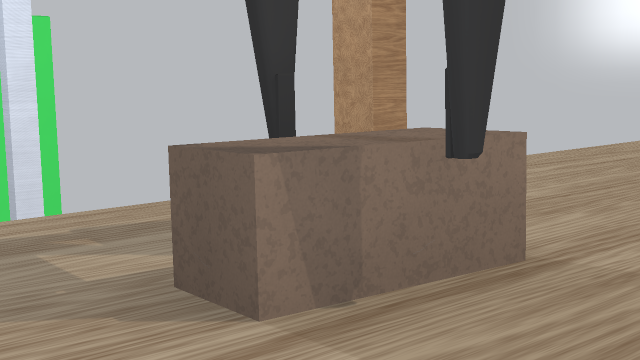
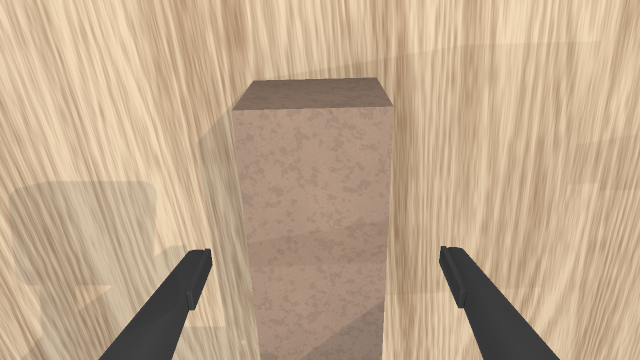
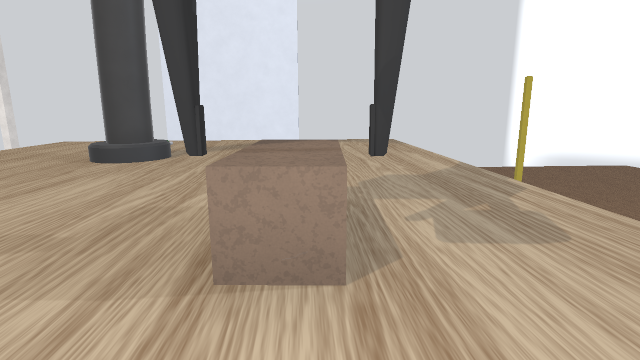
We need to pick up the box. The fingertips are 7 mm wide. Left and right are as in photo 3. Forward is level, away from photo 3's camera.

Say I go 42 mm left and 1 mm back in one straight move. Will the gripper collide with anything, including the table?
Yes
